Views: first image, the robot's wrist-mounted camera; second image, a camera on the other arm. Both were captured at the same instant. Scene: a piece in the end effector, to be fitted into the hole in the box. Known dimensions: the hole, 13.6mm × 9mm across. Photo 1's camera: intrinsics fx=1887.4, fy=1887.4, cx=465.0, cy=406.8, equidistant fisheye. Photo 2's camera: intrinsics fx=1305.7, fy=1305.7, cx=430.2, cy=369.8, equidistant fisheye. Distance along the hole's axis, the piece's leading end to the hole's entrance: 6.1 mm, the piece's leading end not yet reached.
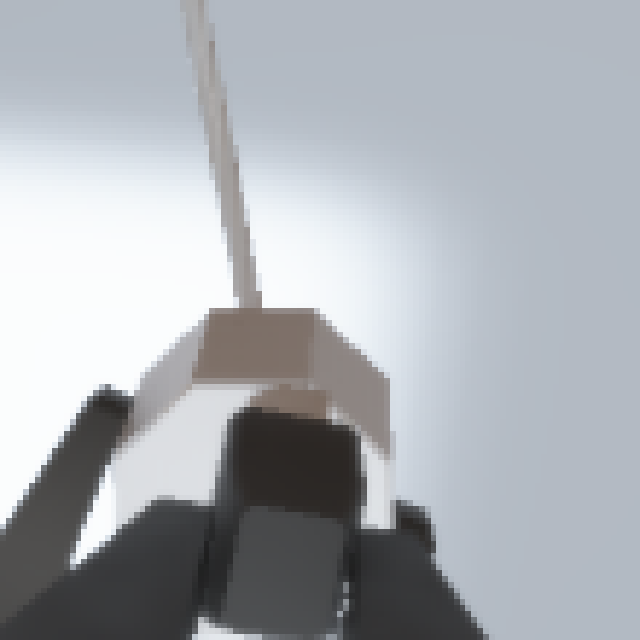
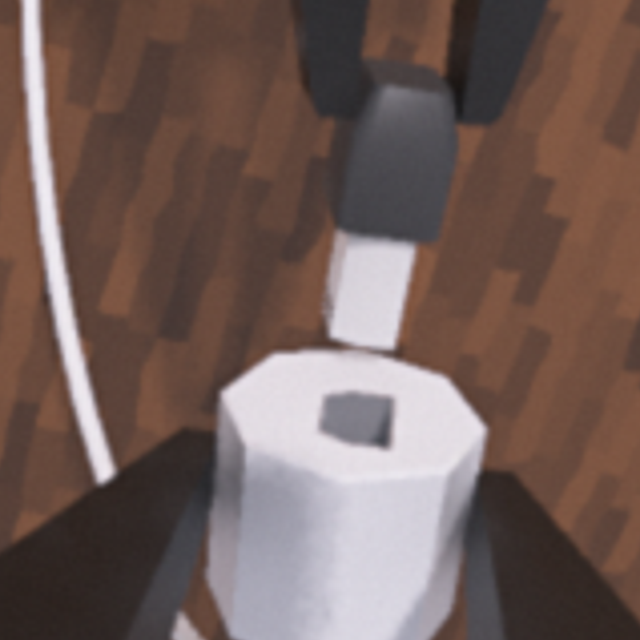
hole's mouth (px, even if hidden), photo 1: x=248, y=537
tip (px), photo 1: x=278, y=439
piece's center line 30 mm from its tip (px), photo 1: x=282, y=551
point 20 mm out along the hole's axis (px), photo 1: x=238, y=610
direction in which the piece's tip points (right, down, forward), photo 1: [-0.10, -0.34, 0.93]
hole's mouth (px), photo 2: x=357, y=418
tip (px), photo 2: x=356, y=325
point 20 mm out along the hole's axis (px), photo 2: x=377, y=276
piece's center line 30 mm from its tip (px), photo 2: x=398, y=117
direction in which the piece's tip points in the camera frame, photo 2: [-0.20, 0.87, 0.45]
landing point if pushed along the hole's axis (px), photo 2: x=351, y=364
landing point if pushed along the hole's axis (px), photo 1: x=280, y=420
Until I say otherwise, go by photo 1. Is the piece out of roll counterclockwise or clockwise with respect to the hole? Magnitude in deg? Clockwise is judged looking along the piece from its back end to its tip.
counterclockwise, 11.2°
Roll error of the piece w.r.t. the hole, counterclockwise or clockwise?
counterclockwise
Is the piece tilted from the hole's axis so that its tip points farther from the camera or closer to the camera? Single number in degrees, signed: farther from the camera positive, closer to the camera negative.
-0.9
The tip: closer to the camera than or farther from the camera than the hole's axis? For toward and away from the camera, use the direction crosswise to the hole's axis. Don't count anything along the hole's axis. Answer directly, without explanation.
closer
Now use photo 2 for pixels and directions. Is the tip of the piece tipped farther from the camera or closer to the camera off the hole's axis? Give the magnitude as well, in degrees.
farther, 0.1°
